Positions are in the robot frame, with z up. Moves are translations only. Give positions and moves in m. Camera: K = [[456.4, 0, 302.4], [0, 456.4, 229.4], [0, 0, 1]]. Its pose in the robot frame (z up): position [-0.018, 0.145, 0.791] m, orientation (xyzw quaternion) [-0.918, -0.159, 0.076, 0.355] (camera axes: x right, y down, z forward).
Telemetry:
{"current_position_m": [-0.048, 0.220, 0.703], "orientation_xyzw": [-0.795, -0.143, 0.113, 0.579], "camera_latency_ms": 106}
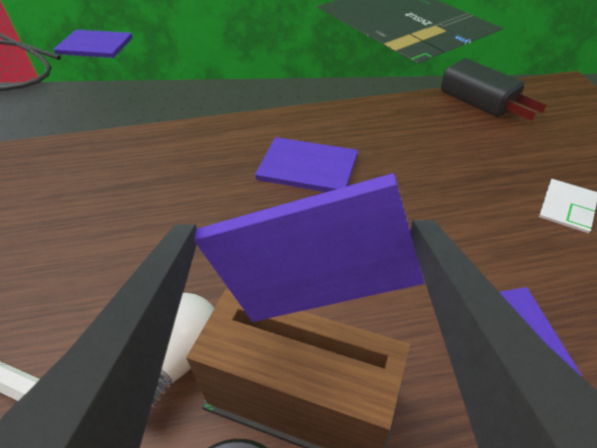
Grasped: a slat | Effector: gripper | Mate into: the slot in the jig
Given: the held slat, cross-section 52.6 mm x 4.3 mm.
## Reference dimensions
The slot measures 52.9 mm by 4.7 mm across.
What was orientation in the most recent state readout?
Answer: [-0.795, -0.143, 0.113, 0.579]
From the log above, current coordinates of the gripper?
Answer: [-0.048, 0.220, 0.703]
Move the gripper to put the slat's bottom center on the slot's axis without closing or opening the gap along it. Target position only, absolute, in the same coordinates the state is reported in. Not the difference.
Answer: [-0.056, 0.216, 0.703]
